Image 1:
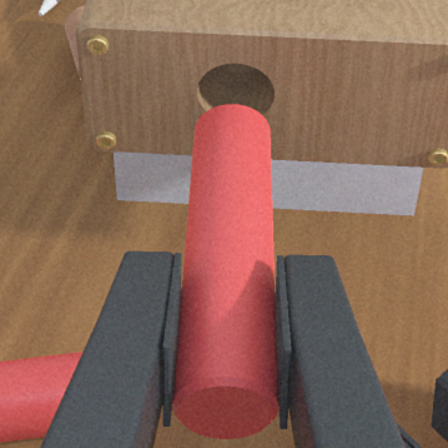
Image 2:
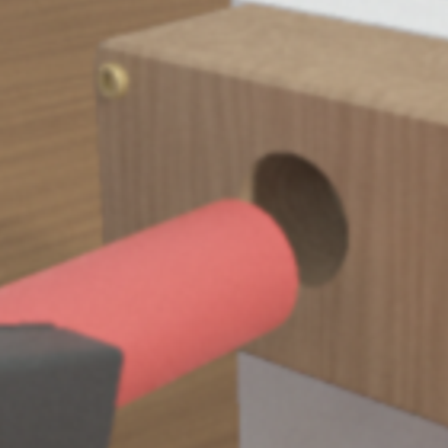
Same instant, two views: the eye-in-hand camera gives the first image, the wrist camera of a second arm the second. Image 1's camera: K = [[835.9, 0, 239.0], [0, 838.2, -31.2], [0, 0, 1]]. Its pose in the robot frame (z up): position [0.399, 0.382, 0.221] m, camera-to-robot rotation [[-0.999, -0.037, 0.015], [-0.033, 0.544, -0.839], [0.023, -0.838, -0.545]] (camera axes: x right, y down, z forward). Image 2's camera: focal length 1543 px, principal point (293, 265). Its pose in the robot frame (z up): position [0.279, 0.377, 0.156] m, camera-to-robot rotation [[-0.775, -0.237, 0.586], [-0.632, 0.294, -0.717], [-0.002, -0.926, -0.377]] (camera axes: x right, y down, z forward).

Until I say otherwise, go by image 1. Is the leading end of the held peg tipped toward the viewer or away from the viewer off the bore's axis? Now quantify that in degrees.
1° away
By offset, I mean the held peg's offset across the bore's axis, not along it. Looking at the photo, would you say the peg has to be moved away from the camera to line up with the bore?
No
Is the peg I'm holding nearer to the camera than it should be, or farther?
It's farther than it should be.
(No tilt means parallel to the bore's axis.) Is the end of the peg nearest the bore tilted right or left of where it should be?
left
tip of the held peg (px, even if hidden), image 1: (232, 130)
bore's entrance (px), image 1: (235, 93)
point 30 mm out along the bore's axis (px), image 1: (228, 186)
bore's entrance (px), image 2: (292, 220)
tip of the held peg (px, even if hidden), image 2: (247, 264)
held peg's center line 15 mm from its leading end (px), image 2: (170, 299)
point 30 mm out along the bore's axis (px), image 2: (132, 288)
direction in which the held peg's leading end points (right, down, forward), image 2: [0.61, -0.29, 0.73]
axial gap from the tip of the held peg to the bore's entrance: 9 mm
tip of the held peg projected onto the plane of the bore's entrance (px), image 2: (291, 245)
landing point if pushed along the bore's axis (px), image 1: (234, 104)
